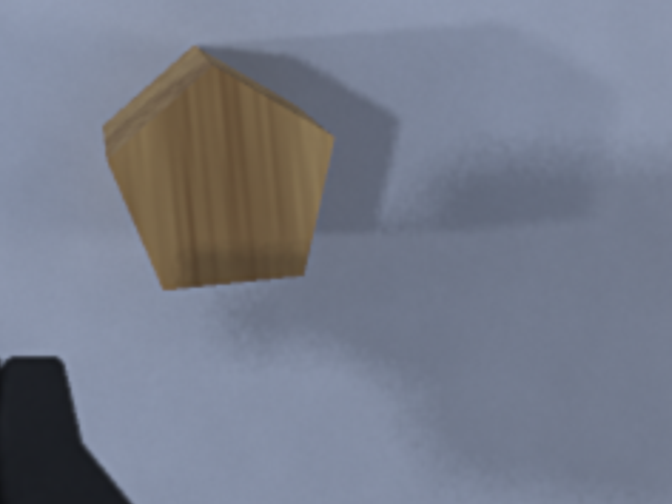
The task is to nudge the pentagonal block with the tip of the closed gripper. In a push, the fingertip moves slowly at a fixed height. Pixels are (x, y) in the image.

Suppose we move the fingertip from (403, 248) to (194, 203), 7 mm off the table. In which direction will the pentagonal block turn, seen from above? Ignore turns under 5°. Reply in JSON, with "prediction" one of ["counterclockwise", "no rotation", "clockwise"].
{"prediction": "clockwise"}
